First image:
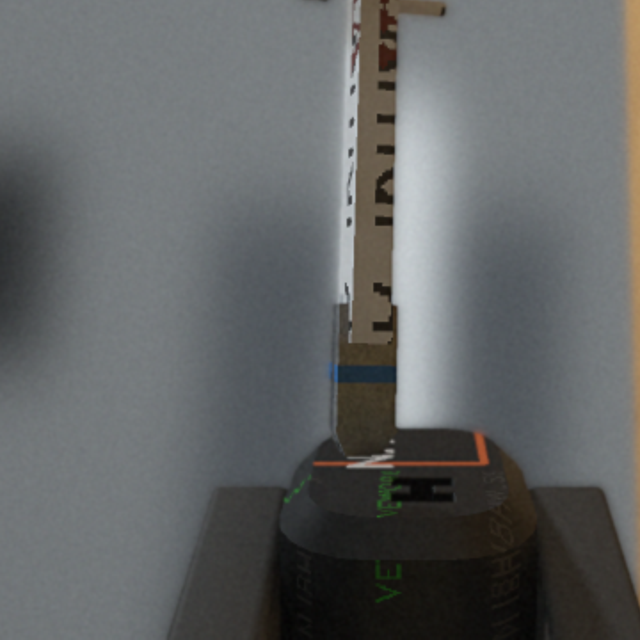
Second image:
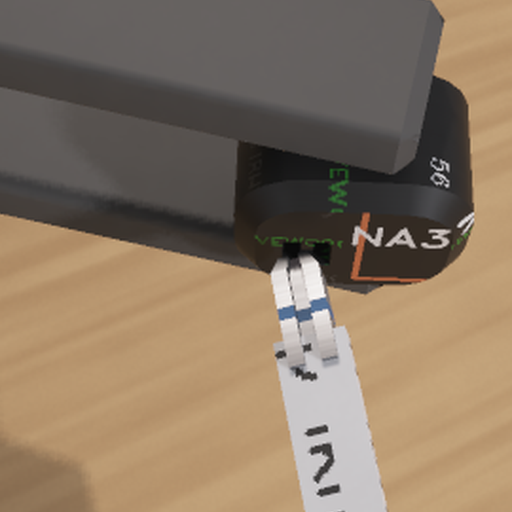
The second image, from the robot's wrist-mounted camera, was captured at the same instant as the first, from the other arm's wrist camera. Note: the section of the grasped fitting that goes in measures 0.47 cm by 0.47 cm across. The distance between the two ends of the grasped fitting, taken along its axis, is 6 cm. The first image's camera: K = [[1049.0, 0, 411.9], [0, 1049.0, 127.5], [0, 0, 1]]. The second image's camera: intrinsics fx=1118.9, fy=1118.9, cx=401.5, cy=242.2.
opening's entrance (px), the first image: (422, 488)
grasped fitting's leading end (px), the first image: (360, 453)
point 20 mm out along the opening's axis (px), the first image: (422, 239)
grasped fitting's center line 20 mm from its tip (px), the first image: (366, 199)
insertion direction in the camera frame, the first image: [0.00, 1.00, 0.05]
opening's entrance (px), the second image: (306, 253)
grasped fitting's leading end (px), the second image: (295, 260)
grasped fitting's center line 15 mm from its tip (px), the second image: (324, 401)
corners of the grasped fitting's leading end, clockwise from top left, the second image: (278, 258), (306, 251), (311, 262), (284, 269)
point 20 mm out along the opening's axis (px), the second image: (302, 437)
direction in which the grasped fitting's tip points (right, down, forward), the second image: [-0.22, -0.88, 0.42]
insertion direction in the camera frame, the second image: [-0.02, -0.88, 0.47]
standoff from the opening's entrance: 3.3 mm
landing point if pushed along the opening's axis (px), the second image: (296, 231)
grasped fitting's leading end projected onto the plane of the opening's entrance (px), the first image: (360, 495)
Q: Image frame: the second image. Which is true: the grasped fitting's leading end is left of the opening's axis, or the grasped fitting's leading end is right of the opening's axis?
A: left
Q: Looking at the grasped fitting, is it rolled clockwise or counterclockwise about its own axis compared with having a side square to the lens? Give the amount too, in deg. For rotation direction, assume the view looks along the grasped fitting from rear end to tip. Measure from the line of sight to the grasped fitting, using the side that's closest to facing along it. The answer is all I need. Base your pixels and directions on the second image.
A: 6° counterclockwise
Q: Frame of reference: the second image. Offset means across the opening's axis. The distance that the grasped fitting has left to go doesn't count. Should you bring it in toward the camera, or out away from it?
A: Out away from it
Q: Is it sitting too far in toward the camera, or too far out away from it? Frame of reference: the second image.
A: Too far in toward the camera
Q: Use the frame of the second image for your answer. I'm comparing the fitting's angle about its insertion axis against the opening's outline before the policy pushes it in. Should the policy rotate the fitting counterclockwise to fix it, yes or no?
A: No.
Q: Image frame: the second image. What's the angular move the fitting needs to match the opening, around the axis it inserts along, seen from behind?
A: 13 degrees clockwise
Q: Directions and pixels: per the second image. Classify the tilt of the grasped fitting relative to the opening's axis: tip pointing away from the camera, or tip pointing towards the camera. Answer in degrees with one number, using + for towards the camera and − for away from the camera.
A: 1
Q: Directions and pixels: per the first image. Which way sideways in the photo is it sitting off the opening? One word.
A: left
